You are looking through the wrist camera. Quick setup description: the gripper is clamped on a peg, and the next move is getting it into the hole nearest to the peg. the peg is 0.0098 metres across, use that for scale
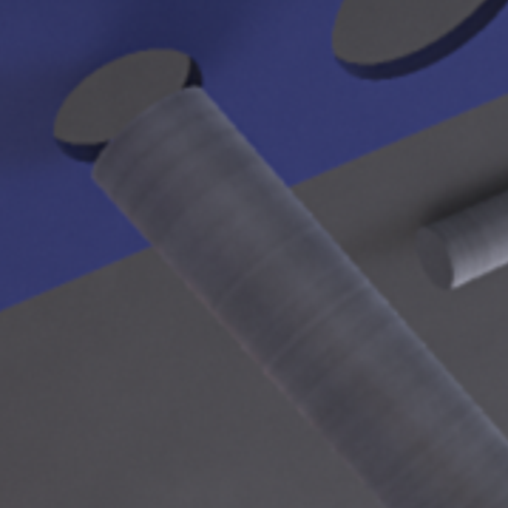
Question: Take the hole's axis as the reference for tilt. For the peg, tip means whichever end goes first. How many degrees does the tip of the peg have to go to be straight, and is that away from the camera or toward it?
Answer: 14°, away from the camera
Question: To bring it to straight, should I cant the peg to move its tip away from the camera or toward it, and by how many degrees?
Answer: Tip away from the camera, 14°
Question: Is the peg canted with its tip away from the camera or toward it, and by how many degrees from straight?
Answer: Tip toward the camera, 14°
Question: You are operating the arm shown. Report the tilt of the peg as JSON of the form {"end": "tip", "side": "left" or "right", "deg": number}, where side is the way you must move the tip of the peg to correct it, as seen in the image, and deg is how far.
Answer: {"end": "tip", "side": "right", "deg": 8}
